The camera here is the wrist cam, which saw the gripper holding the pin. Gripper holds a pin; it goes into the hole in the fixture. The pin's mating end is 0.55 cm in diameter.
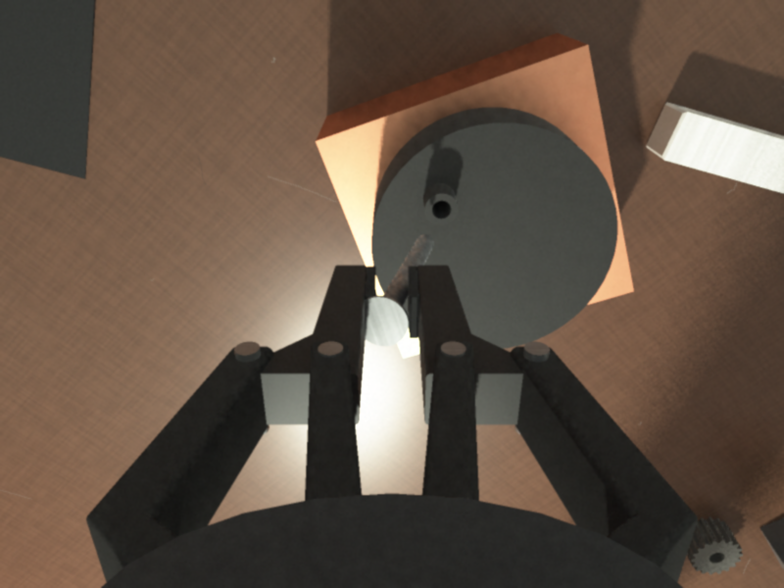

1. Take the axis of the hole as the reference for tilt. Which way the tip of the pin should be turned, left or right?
It should be turned to the left.
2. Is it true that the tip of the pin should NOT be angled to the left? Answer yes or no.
no
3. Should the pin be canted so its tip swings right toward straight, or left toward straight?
Left
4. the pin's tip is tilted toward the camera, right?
no
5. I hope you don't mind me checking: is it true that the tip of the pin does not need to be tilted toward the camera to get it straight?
No
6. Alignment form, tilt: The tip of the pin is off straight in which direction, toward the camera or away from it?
The tip is off straight by 7.3° away from the camera.
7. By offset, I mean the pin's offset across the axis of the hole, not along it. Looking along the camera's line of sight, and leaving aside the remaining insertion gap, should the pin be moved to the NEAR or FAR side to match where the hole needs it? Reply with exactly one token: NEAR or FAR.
NEAR
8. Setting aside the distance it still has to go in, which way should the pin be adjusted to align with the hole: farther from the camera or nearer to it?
Nearer
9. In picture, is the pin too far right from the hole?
No
